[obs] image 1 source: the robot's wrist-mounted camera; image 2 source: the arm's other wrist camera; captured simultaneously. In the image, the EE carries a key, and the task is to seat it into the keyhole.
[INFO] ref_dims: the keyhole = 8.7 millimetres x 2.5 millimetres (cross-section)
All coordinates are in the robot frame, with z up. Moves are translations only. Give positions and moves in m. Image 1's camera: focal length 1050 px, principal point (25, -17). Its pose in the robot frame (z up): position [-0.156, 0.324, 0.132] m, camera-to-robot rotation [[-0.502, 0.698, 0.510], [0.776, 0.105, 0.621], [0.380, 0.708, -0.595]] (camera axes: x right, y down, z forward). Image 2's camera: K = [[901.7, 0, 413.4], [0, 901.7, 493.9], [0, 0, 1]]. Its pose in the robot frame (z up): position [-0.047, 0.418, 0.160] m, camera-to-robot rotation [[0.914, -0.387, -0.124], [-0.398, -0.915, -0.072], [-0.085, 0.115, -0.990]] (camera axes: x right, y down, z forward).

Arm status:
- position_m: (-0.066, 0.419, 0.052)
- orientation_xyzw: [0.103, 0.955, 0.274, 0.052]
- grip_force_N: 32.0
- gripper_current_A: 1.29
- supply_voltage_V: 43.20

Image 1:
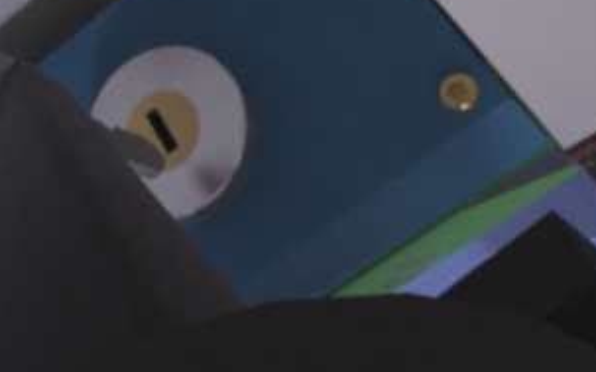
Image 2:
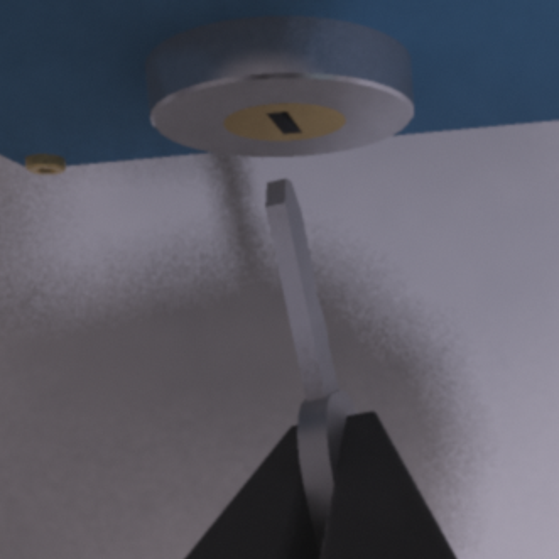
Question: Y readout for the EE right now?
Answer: 0.419
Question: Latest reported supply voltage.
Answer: 43.20 V
